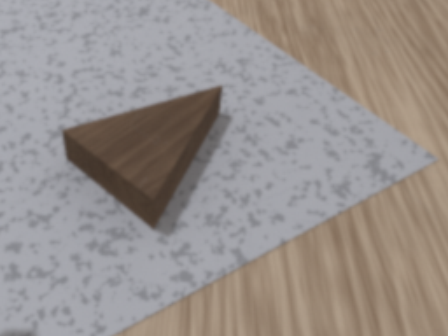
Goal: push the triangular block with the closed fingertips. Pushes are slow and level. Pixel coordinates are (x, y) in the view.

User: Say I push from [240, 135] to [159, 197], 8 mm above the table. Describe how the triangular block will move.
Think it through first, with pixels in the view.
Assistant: In the view, it goes mostly left.
The center of mass is at [148, 148].
The push's line passes below the center of mass.
Pushing left, below the center of mass, turns it clockwise.
Answer: It slides, and turns clockwise by about 10° (seen from above).
